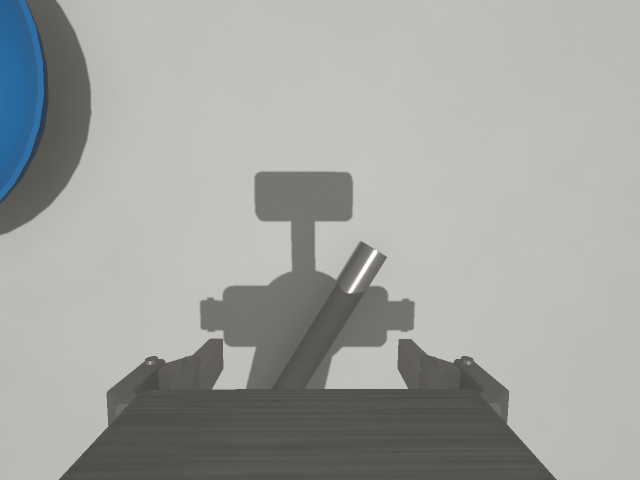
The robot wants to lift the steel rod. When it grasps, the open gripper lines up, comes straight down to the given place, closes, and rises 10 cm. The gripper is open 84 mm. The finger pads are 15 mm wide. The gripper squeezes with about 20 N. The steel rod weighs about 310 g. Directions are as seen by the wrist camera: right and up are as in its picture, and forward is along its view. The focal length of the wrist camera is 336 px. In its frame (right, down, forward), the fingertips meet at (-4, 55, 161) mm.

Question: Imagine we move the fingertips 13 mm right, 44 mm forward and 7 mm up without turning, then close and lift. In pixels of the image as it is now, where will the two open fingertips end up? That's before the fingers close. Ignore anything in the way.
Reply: (265, 318) and (402, 318)

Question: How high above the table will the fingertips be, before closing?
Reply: 18 mm

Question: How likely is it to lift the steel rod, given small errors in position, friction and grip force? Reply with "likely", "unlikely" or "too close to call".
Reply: unlikely

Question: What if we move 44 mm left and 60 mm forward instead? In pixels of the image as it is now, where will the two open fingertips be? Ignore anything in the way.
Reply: (182, 323) and (311, 323)

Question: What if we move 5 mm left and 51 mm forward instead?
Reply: (238, 326) and (371, 326)

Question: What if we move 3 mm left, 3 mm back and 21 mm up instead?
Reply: (215, 311) and (393, 311)
